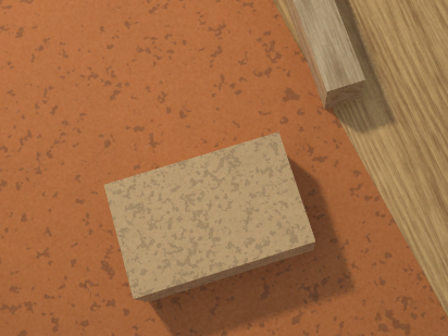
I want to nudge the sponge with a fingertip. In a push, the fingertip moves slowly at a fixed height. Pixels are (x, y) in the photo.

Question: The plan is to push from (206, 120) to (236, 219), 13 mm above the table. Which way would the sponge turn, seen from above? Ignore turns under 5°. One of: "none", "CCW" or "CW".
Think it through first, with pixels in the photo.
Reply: In the photo, it goes mostly down.
The center of mass is at (212, 218).
The push's line passes right of the center of mass.
Pushing down, right of the center of mass, turns it clockwise.
Answer: CW
